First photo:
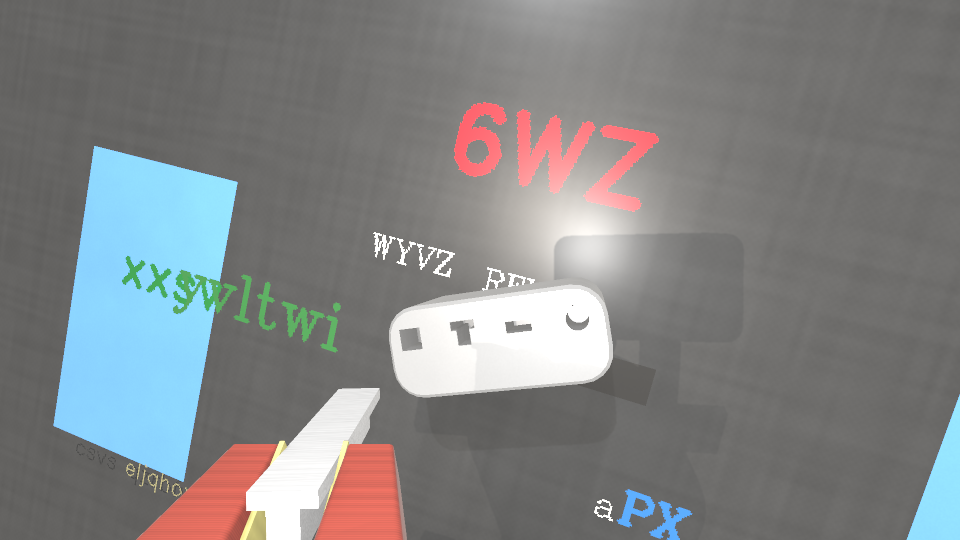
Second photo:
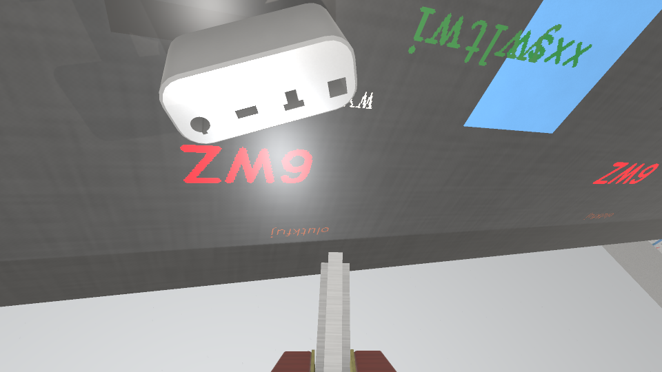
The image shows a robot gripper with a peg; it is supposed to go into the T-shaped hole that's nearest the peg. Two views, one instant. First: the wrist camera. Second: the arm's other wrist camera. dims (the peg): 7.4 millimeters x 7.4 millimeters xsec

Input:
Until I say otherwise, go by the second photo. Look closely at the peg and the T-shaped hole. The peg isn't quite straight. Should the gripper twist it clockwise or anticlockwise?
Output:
anticlockwise
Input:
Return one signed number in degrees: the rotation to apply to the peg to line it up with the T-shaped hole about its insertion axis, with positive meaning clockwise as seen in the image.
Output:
-8.3
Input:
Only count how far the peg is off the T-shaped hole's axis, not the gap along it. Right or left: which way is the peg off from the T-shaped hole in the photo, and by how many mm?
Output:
Left, 1.5 mm
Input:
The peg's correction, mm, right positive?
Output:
1.5 mm
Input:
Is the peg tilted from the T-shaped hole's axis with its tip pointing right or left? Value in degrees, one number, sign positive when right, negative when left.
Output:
15.7
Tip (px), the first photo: x=359, y=408
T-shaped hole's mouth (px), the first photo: x=463, y=333
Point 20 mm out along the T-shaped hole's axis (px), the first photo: x=445, y=345
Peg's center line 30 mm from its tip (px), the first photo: x=304, y=493
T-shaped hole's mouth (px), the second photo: x=292, y=99
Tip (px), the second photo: x=335, y=259
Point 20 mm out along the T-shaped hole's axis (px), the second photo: x=301, y=128
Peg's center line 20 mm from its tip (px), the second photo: x=333, y=342
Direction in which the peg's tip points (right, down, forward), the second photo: [0.03, -0.74, 0.67]
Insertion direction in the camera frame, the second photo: [-0.24, -0.71, 0.66]
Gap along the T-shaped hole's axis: 76.4 mm
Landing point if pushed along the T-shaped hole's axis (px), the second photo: x=289, y=100
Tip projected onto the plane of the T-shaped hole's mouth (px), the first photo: x=467, y=332
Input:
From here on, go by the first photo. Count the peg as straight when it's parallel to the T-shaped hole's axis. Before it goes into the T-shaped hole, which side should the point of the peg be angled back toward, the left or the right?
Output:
It should be angled back toward the right.
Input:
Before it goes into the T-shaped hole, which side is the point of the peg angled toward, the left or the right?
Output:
It's angled toward the left.
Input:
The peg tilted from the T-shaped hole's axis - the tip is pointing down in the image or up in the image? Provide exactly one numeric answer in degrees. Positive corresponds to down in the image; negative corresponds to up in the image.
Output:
0.8
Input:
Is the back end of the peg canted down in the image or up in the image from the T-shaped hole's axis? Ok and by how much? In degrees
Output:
Up, 0.8°
